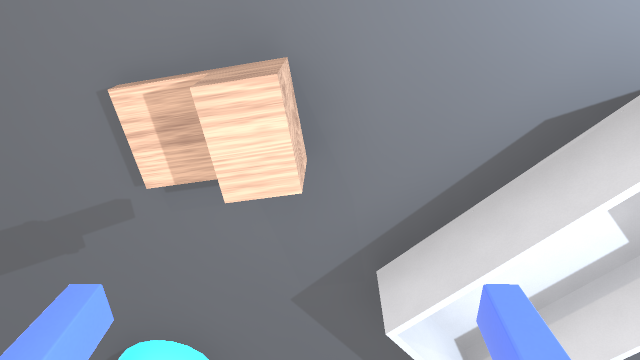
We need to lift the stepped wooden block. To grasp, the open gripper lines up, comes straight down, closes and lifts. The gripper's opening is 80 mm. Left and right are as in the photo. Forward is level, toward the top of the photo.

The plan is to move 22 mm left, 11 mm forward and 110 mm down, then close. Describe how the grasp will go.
It's held firmly, and lifts cleanly.
